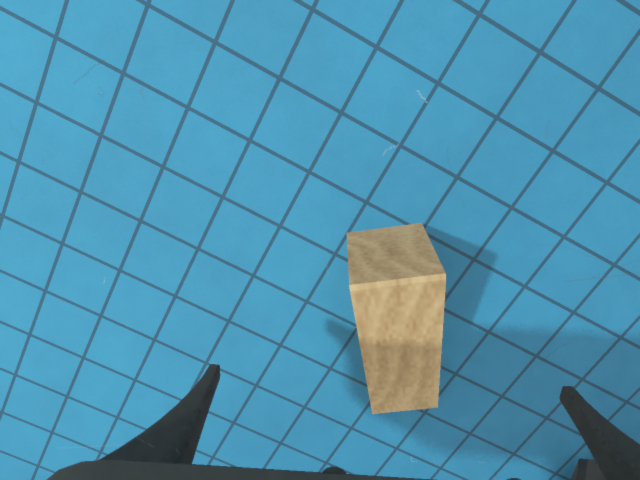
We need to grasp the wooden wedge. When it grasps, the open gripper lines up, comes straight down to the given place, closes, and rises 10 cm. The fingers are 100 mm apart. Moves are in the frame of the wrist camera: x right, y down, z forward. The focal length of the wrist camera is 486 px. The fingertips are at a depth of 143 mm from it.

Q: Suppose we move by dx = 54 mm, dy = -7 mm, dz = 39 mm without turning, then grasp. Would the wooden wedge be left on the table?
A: Yes.

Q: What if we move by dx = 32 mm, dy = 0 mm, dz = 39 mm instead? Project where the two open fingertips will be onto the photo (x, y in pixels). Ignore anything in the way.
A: (327, 342) and (594, 359)

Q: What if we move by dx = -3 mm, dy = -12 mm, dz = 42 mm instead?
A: (234, 311) and (497, 326)

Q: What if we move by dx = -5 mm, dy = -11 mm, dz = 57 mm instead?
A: (235, 307) and (479, 321)

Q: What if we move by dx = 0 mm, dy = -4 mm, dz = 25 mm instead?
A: (234, 341) and (524, 359)

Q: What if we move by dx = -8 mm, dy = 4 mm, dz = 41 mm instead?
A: (222, 352) and (486, 368)

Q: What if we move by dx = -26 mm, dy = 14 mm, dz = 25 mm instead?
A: (158, 391) and (447, 409)
